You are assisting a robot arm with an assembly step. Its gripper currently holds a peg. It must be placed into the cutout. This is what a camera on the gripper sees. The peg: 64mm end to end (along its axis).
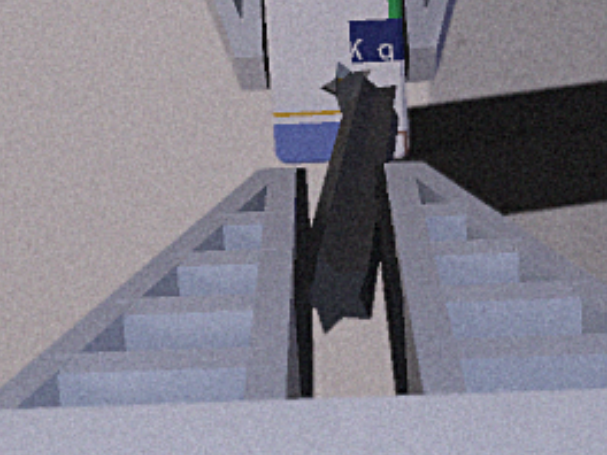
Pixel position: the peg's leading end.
[374, 102]

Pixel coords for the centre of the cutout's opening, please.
[348, 87]

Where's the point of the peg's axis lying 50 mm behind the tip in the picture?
[346, 239]

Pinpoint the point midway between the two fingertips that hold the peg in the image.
[342, 209]

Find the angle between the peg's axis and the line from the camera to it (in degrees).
16°

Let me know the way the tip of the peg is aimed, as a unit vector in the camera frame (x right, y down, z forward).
[0.17, -0.13, 0.98]

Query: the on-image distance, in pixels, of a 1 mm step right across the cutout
6.9

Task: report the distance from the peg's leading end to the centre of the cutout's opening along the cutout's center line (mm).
12.1 mm

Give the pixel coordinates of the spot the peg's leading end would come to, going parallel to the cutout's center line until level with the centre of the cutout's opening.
[370, 79]

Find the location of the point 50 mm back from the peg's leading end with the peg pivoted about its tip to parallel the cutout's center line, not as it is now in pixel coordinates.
[396, 240]

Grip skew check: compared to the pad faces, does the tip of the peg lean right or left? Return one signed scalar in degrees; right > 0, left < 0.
6

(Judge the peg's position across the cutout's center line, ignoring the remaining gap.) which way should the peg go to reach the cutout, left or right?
left

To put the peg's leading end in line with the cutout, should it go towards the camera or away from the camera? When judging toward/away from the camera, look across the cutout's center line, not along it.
Away
